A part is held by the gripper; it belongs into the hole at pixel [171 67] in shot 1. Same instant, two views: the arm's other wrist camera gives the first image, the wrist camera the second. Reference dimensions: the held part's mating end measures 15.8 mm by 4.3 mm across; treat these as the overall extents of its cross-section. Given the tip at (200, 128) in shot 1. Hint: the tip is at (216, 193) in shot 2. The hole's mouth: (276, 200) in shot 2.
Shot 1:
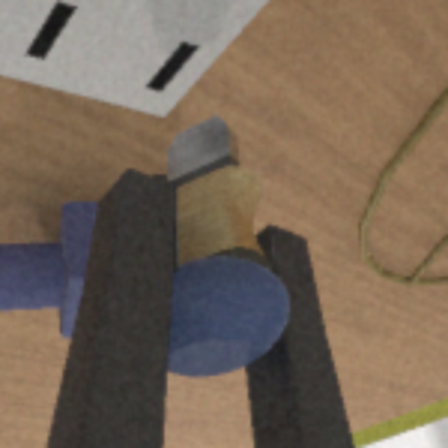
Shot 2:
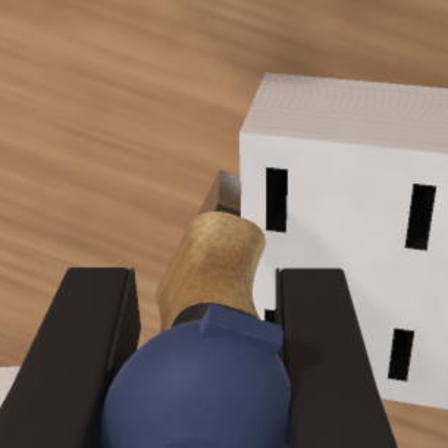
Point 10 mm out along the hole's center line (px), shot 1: (178, 102)
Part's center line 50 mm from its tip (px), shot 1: (209, 326)
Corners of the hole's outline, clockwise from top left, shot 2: (266, 166), (288, 169), (286, 233), (265, 230)
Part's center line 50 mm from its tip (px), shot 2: (194, 432)
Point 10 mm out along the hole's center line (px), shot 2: (267, 231)
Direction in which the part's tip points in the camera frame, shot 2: [0.00, -0.49, 0.87]
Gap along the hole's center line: 8.9 mm
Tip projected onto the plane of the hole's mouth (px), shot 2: (226, 167)
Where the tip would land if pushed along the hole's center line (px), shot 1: (193, 97)

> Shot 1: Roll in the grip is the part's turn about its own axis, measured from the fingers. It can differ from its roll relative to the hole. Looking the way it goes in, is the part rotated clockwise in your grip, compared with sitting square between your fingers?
Yes

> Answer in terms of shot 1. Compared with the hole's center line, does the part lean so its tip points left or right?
Right

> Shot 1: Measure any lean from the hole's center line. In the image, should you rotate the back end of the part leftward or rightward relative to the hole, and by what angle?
Rightward, 7°

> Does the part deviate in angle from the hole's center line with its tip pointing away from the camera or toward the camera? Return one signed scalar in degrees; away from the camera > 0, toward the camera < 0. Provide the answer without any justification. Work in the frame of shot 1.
+9

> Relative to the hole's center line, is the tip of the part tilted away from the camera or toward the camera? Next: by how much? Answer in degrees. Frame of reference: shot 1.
Away, 9°

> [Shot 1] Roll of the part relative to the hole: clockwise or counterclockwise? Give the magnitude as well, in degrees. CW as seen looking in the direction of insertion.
Clockwise, 24°

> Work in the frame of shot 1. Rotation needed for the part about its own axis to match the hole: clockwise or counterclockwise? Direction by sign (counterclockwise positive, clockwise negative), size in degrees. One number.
+24

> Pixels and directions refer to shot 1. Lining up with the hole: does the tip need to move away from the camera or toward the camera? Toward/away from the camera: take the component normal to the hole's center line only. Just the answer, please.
Toward

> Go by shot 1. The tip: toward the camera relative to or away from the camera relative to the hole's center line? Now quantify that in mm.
Away, 11.9 mm

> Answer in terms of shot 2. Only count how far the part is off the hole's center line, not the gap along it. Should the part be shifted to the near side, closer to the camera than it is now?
No

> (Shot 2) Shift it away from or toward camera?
Away
